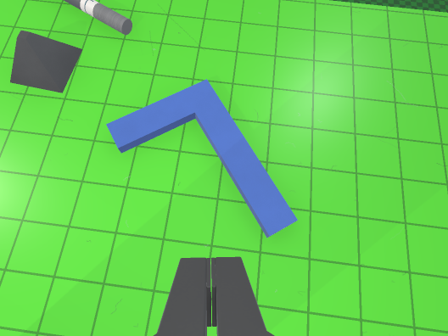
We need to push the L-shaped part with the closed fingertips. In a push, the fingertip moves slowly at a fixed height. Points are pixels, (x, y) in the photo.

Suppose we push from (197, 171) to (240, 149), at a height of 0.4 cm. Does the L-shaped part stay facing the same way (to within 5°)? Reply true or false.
false
